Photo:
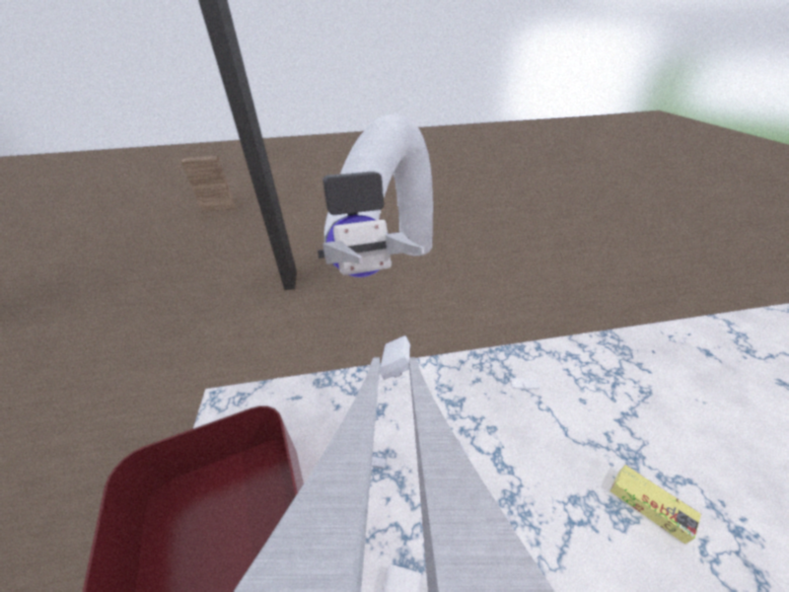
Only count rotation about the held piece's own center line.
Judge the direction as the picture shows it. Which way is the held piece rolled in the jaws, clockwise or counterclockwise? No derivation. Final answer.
counterclockwise

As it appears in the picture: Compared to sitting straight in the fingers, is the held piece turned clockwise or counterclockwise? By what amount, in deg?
26 deg counterclockwise
